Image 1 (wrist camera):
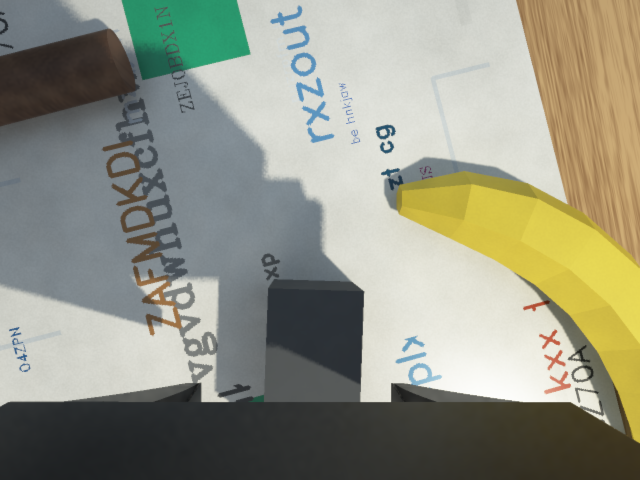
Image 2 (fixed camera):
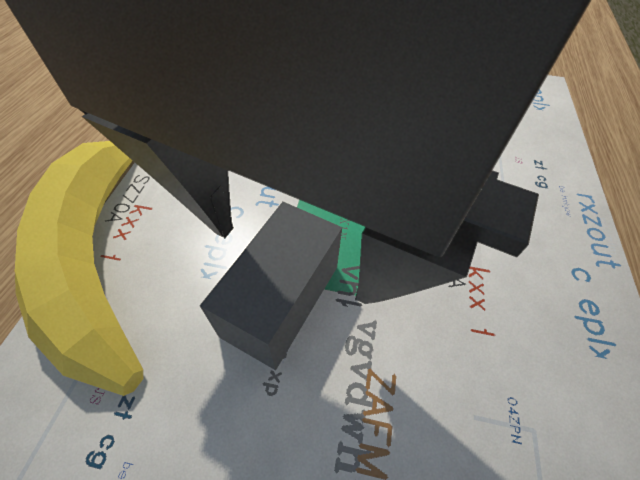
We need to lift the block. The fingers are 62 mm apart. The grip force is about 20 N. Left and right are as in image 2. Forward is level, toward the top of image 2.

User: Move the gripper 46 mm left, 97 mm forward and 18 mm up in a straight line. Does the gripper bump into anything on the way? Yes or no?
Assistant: No
